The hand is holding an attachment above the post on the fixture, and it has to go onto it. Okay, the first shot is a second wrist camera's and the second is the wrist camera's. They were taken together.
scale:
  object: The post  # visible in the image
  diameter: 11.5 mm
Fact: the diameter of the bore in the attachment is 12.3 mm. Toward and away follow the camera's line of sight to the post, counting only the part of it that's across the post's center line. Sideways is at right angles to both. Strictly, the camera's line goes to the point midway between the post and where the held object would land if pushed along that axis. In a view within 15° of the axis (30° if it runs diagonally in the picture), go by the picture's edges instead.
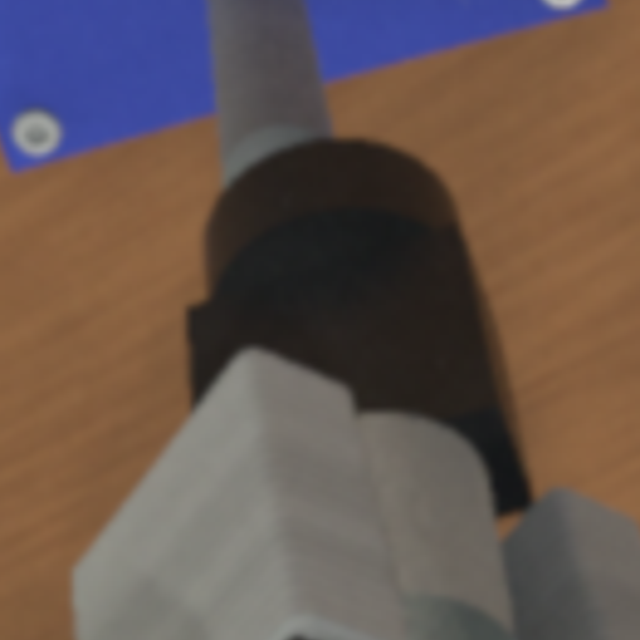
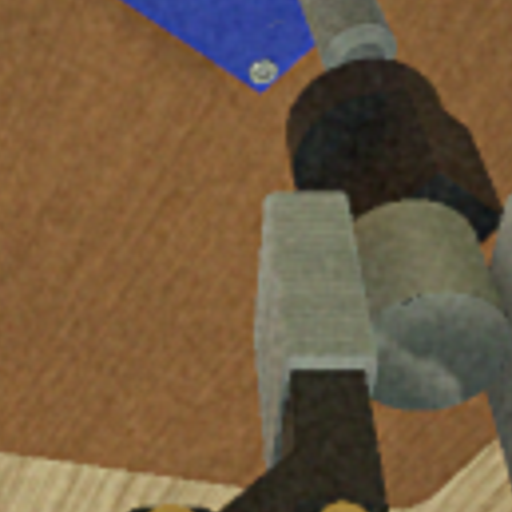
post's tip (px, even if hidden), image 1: (284, 190)
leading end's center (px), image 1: (332, 241)
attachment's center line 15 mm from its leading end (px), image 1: (349, 355)
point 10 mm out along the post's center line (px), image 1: (291, 240)
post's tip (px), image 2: (363, 63)
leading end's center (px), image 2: (363, 127)
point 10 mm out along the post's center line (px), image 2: (380, 105)
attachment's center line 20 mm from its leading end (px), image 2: (387, 207)
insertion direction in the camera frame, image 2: [-0.14, -0.72, 0.67]
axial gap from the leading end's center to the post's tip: 12 mm
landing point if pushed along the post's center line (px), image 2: (344, 77)
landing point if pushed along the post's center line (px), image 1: (321, 182)
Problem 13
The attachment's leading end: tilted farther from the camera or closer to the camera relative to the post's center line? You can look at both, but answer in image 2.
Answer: farther
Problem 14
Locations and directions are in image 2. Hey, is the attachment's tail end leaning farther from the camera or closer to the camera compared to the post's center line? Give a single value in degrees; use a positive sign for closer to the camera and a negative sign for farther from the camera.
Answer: +11
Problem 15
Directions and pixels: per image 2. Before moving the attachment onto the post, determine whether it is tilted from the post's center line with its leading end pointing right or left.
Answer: right
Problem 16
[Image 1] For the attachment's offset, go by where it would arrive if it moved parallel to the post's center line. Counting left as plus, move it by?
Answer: 4 mm
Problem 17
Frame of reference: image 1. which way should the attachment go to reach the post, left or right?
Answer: left
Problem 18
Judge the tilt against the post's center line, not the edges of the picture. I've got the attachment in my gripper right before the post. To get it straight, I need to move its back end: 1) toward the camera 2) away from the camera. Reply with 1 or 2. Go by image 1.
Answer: 1
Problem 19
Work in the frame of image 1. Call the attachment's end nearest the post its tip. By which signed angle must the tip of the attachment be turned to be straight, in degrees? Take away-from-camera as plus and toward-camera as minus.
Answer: +11°
